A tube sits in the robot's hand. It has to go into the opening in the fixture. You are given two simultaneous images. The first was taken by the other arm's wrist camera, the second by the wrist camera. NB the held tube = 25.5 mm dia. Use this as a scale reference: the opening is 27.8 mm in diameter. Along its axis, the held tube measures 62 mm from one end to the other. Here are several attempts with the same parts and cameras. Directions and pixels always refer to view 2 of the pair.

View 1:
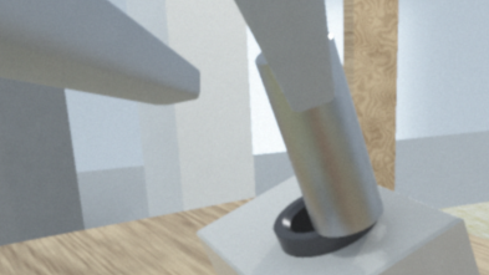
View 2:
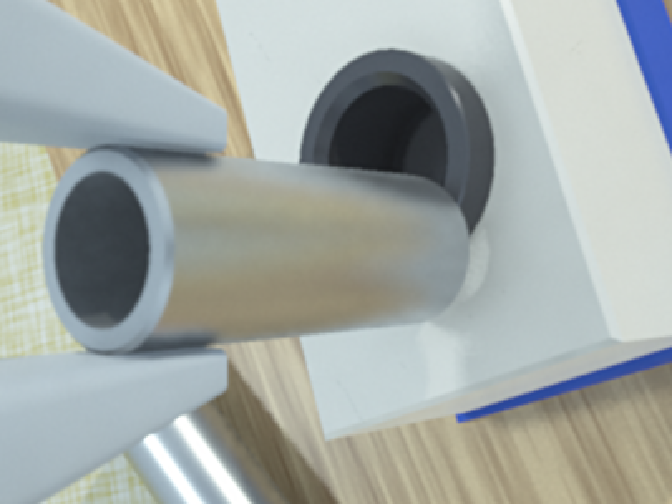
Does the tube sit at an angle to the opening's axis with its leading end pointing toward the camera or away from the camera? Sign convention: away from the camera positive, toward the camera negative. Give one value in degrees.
+3

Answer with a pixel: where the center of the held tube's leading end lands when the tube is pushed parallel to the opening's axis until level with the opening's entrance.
(409,250)

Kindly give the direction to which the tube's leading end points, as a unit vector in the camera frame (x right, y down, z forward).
[0.61, 0.00, 0.79]

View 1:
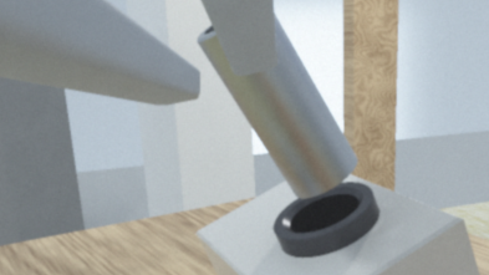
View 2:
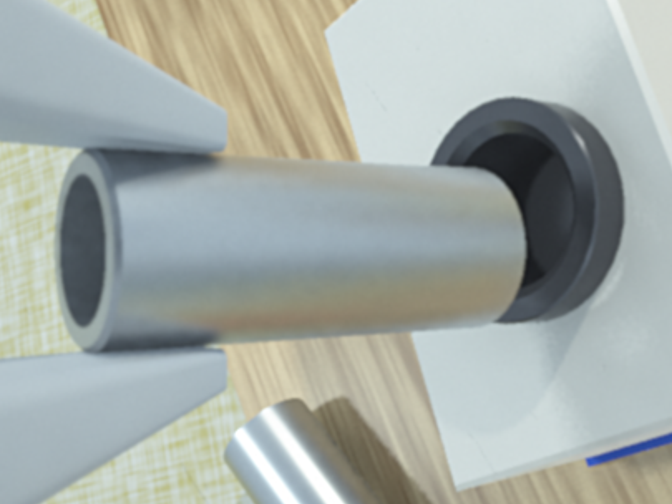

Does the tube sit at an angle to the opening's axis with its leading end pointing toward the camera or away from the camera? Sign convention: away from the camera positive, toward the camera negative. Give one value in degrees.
-9

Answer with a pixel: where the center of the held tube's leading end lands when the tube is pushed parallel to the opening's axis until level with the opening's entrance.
(527,248)

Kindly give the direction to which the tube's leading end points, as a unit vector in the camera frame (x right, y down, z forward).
[0.82, -0.01, 0.57]

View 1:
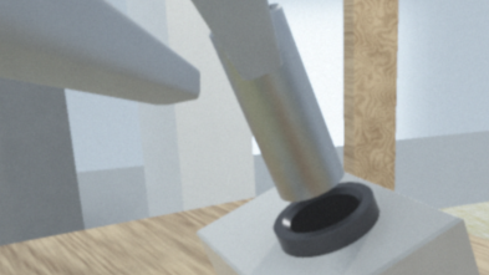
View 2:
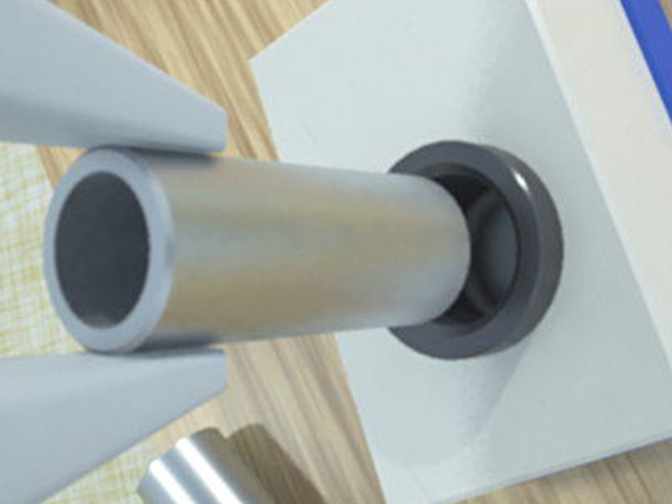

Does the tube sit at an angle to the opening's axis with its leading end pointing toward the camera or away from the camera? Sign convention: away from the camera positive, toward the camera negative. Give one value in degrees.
0

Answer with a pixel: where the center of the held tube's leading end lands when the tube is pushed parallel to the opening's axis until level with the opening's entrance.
(443,250)

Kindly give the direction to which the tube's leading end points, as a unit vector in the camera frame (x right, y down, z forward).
[0.61, 0.00, 0.79]

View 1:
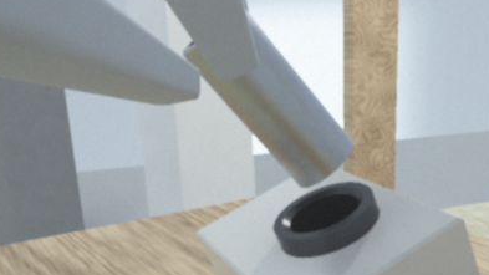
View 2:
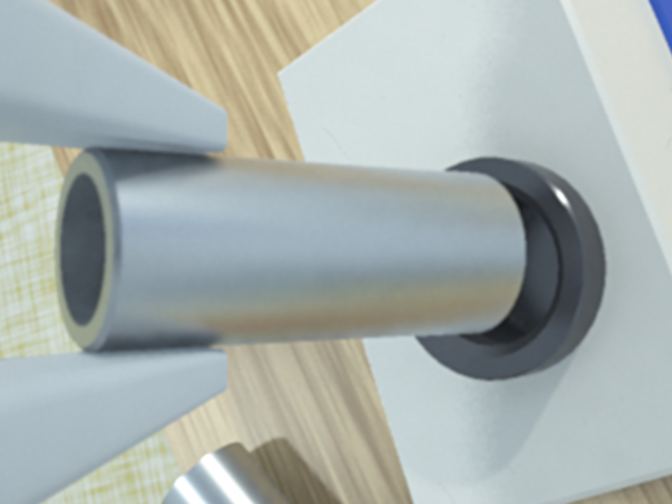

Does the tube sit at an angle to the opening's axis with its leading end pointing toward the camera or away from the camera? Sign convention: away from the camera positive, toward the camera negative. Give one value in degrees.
-18

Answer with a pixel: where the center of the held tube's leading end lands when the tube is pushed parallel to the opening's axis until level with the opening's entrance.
(518,252)

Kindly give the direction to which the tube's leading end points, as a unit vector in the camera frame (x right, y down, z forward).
[0.83, 0.01, 0.56]

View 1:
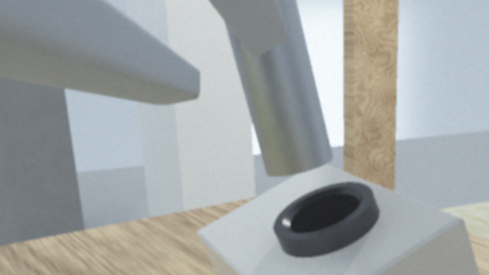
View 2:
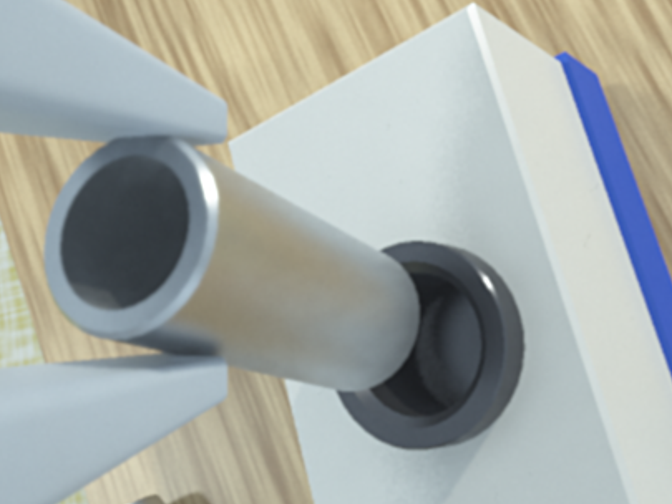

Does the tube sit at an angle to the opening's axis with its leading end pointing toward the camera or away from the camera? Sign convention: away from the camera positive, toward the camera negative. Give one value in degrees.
+8

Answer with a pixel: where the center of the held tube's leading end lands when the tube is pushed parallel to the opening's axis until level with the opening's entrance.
(404,321)

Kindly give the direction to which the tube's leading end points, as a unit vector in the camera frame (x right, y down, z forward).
[0.41, 0.23, 0.88]
